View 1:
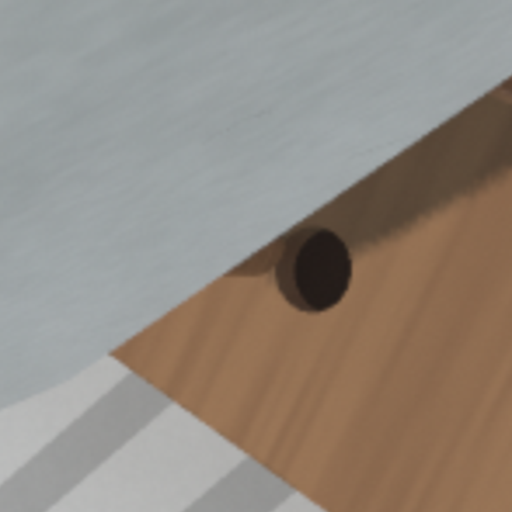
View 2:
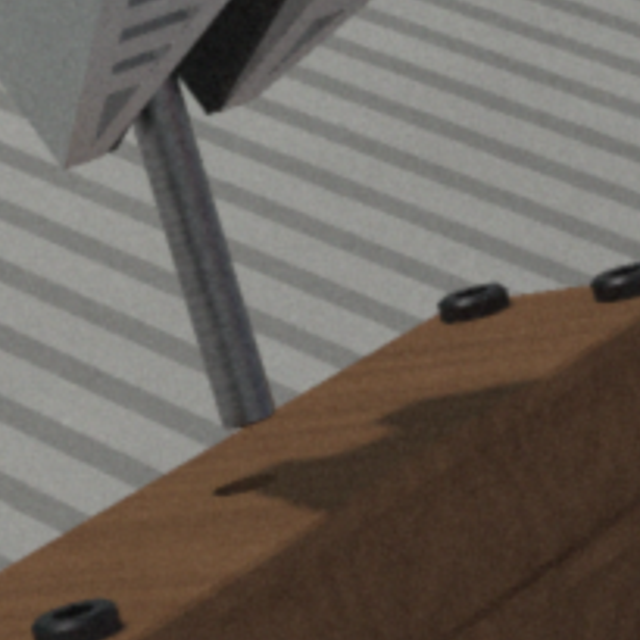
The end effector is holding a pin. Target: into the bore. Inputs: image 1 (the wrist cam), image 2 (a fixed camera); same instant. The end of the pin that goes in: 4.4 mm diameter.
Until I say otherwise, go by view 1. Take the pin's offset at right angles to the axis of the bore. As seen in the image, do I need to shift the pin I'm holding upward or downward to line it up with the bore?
downward
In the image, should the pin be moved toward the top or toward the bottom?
Bottom
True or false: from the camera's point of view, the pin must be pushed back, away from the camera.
False
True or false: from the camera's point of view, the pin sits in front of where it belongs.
False
